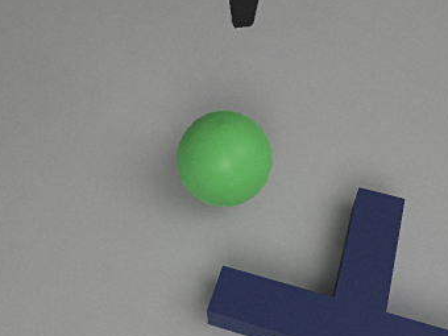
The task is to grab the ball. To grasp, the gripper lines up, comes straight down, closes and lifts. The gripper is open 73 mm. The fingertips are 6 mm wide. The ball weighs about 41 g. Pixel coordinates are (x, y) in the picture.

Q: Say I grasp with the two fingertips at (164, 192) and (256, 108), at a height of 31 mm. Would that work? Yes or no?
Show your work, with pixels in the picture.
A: Way in: clear.
The fingers overlap it by 20 mm from their tips.
Width at the pads: 47 mm
Once gripped, the pads press on it about 15° from head-on.
Weight: about 41 g
Center of mass: (224, 158), 7 mm horizontally from the middle of where it's gripped
The pads can hold that.
Answer: Yes
